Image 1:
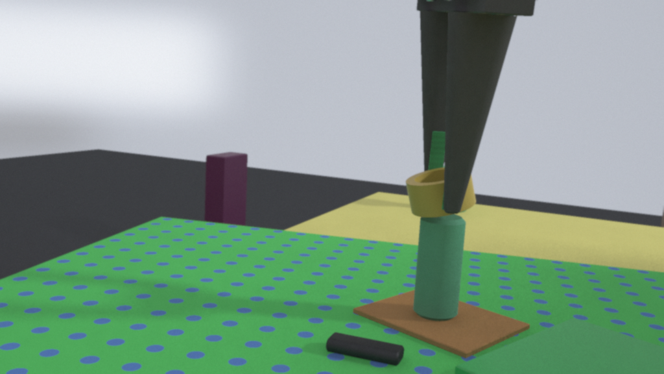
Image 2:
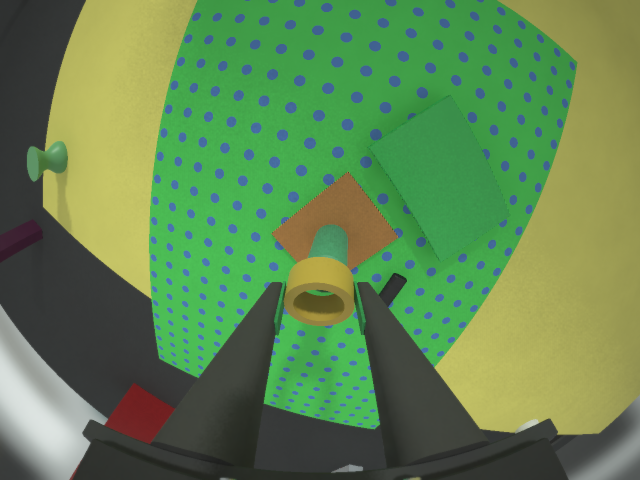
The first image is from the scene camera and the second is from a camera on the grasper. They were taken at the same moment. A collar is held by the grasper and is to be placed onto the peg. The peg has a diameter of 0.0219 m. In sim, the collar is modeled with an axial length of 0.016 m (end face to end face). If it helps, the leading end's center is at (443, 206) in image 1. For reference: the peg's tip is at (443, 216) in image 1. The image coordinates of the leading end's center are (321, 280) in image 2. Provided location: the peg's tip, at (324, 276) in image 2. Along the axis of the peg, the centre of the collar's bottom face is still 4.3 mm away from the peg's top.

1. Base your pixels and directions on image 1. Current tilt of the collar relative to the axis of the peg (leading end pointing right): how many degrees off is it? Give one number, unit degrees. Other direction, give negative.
+14.5
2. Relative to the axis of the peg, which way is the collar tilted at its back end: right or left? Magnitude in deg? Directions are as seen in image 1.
14.5° left
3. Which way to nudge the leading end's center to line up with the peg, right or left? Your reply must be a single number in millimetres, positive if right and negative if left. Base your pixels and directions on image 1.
0
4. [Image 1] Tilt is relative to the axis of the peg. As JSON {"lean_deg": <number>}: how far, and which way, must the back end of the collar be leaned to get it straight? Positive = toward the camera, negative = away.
{"lean_deg": -6.6}
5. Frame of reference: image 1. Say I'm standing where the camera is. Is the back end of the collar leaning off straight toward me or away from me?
Toward
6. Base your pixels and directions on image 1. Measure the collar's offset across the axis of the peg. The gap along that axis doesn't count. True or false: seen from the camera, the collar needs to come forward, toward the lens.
True
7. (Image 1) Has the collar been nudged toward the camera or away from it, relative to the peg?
Away from it
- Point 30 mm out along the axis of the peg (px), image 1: (448, 154)
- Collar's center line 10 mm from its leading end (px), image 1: (439, 187)
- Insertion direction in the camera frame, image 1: [-0.05, 0.99, 0.16]
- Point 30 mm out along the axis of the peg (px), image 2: (317, 313)
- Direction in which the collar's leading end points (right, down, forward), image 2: [0.06, -0.61, 0.79]
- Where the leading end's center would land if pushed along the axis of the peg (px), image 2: (321, 276)
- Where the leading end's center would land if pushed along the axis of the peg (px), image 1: (442, 215)
